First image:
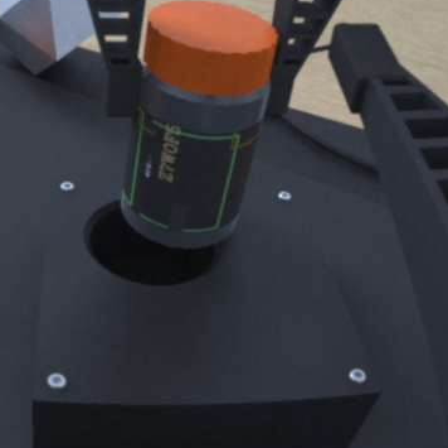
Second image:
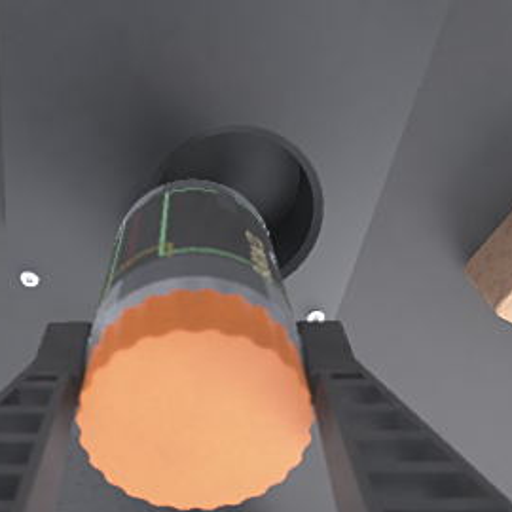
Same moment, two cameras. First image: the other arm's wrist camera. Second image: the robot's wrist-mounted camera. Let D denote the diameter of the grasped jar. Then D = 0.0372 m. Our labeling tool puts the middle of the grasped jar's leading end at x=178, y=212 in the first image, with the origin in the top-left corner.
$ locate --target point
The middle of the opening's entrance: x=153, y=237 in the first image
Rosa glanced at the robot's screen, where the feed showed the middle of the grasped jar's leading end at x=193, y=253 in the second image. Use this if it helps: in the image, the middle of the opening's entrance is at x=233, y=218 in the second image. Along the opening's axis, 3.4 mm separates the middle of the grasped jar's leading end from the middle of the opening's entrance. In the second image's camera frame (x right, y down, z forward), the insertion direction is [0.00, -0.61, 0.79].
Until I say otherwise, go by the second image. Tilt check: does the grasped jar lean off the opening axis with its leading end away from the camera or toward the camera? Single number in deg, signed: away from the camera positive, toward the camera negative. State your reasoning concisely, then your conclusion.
Leading end at x=193, y=253
50 mm back along its center line: x=194, y=372
If it were straight, that would be at x=193, y=383
The difference has a component of 10.9 px toward the camera
At about 4.51 px/mm, that's 10.9 / 4.51 = 2.4 mm
Its tail end leans asin(2.4 / 50) = 3° that way, so its leading end points away from the camera
Answer: +3

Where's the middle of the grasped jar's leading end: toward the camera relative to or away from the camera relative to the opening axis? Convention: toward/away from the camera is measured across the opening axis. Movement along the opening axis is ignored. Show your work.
The second image: leading end at x=193, y=253, opening at x=233, y=218
The first image: leading end at x=178, y=212, opening at x=153, y=237
Let g be the gap along the axis, d the offset away from the second image's camera, and s the offset to the right in the second image
s ≈ -10.3 mm
In the second image it looks 6.5 mm out along the axis: 0.4 g + 0.91 d + 0.08 s = 6.5
In the first image it looks 9.1 mm out along the axis: 0.78 g + 0.58 d - 0.25 s = 9.1
Solving: g = 3.5 mm, d = 6.5 mm
Answer: away

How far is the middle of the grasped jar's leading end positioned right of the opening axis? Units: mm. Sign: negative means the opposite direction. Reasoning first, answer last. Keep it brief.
Leading end at x=193, y=253, opening at x=233, y=218
Gap along the axis ≈ 3.4 mm
Pushed straight in, it lands at x=193, y=247
Its miss has a component of 42.3 px left
Scale that way ≈ 4.09 px/mm
Offset = 42.3 / 4.09 = 10.3 mm
Answer: -10.3

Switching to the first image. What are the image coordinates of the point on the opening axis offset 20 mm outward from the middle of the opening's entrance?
x=161, y=184

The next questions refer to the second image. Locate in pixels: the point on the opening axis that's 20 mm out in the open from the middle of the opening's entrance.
x=238, y=256

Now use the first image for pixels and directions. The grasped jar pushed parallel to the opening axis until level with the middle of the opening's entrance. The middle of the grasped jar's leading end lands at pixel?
x=177, y=221

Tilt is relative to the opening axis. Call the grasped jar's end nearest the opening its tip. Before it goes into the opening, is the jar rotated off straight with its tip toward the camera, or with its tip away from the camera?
It's rotated with its tip away from the camera.

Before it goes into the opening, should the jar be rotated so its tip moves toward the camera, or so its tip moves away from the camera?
It should be rotated so its tip moves toward the camera.
